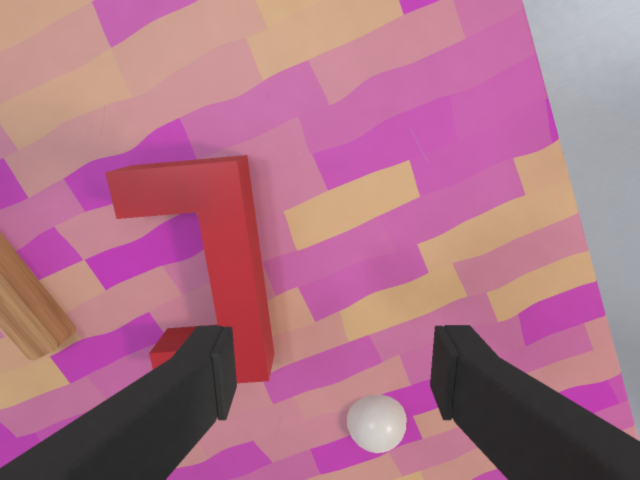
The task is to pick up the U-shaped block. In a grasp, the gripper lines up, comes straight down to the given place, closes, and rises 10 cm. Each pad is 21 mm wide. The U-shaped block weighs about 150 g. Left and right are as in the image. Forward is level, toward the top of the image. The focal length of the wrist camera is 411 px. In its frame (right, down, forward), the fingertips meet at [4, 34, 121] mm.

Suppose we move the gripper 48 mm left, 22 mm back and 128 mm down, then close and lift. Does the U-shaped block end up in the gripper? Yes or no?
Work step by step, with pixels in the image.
Open fingertips: [202, 268] and [297, 267]
Their height above the table: 10 mm
Way in: clear.
The fingers overlap it by 20 mm from their tips.
Width at the pads: 26 mm
Once gripped, the pads press on it head-on.
Weight: about 150 g
Center of mass: [214, 274], 13 mm horizontally from the middle of where it's gripped
The pads can hold that.
Answer: Yes
